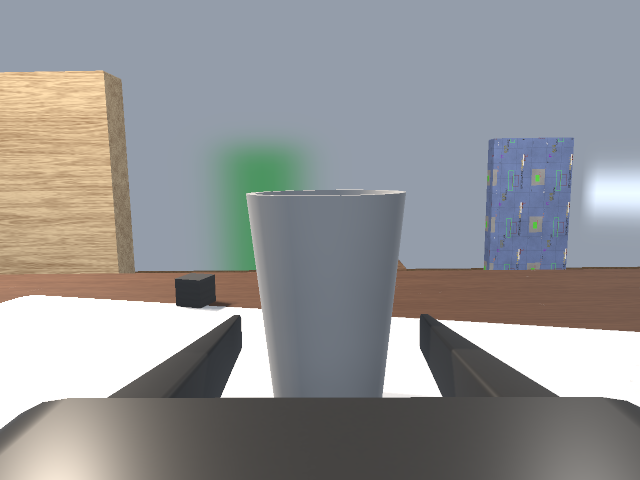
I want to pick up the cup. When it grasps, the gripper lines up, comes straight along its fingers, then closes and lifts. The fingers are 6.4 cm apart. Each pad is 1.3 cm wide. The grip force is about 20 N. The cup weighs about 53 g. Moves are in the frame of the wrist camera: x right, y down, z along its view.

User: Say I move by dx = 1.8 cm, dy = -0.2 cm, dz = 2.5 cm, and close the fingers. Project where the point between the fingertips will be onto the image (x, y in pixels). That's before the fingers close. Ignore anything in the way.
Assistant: (373, 313)

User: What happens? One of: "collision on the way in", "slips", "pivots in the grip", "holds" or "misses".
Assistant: collision on the way in

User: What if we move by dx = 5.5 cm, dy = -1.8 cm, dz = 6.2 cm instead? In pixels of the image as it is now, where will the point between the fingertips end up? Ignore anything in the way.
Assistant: (438, 269)

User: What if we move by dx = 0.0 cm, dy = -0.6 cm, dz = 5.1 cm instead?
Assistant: (327, 296)
